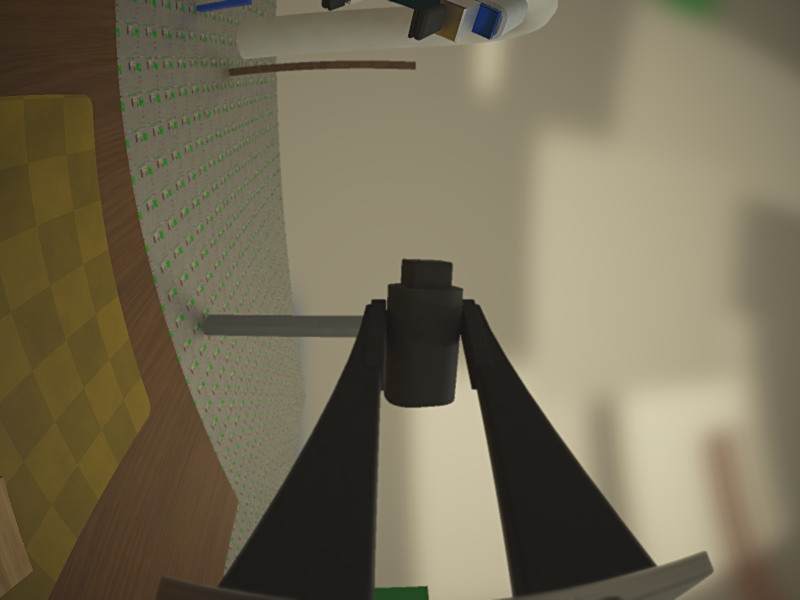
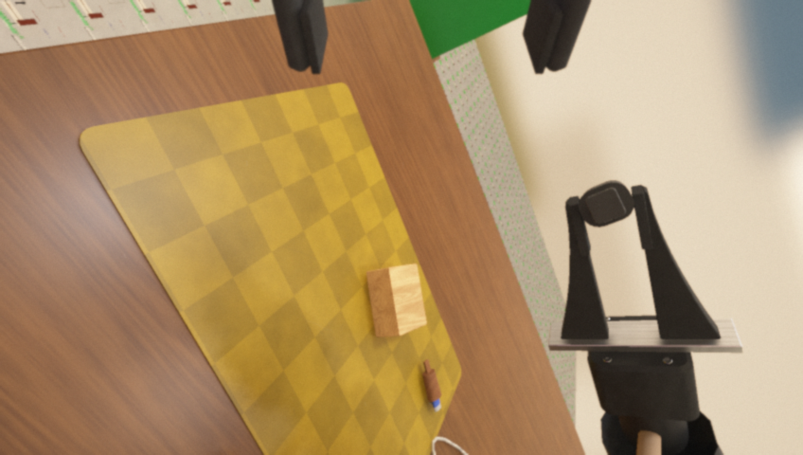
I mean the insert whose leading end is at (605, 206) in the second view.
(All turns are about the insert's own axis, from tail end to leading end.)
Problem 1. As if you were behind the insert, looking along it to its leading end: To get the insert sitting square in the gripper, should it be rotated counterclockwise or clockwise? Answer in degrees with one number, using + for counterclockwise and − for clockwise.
14

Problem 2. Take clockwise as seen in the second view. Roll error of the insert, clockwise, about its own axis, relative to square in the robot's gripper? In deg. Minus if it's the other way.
-14

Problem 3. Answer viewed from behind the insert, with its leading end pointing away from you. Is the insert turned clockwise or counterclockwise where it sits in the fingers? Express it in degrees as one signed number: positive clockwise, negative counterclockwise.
14

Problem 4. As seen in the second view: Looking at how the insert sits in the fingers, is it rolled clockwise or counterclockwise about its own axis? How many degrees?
Counterclockwise, 14 deg

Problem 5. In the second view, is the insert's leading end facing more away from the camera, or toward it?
Toward
